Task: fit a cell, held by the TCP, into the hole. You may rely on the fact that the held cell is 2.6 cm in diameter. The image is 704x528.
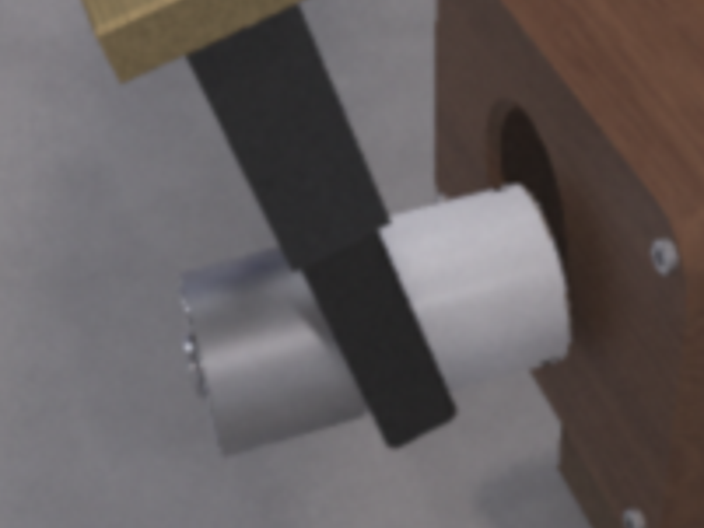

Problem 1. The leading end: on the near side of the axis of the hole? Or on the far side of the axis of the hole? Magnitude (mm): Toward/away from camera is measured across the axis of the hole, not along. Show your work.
Leading end at [539, 271], hole at [524, 197]
Gap along the axis ≈ 2.8 mm
Pushed straight in, it lands at [557, 266]
Its miss has a component of 16.1 px to the near side
Scale that way ≈ 2.28 px/mm
Offset = 16.1 / 2.28 = 7.1 mm
Answer: near side, 7.1 mm
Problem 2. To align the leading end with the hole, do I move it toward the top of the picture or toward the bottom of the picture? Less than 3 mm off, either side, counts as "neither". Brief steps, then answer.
Leading end at [539, 271], hole at [524, 197]
Gap along the axis ≈ 2.8 mm
Pushed straight in, it lands at [557, 266]
Its miss has a component of 74.9 px toward the bottom of the picture
Scale that way ≈ 6.82 px/mm
Offset = 74.9 / 6.82 = 11.0 mm
Answer: up
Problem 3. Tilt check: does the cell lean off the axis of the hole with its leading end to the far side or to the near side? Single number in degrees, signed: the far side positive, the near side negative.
-5
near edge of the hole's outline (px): [554, 188]
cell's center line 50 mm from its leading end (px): [197, 365]
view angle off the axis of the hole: 71°
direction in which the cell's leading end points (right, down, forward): [0.94, -0.22, 0.26]
